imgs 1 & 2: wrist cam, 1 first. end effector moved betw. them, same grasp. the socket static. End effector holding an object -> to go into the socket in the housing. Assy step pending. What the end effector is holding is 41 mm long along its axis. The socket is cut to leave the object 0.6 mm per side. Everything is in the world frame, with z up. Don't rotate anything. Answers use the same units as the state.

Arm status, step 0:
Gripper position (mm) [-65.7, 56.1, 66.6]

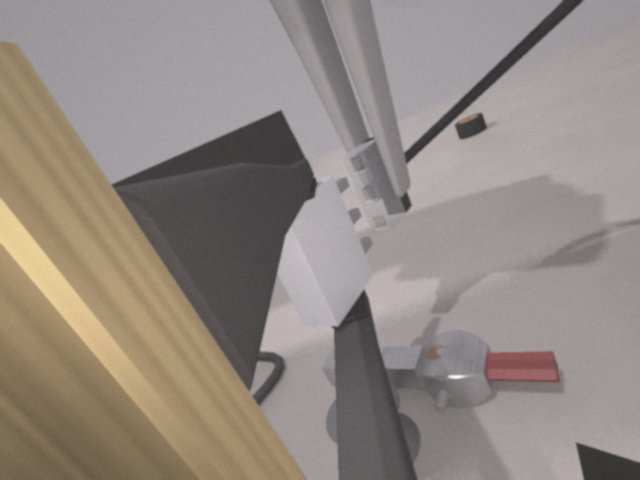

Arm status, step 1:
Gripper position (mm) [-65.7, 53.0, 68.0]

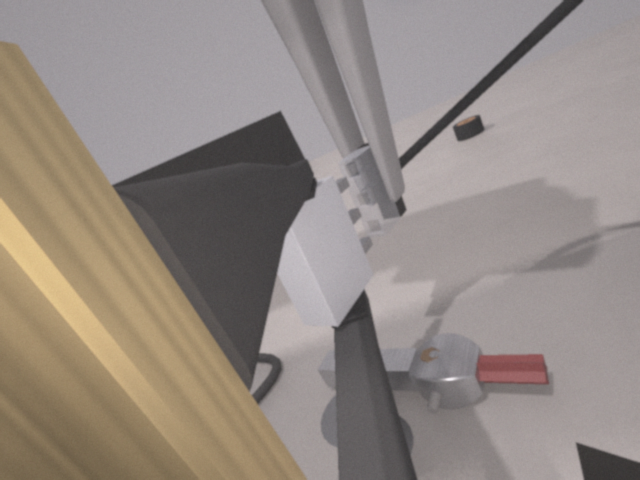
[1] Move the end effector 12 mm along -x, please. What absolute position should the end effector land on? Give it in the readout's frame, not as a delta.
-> [-77.7, 53.0, 68.0]
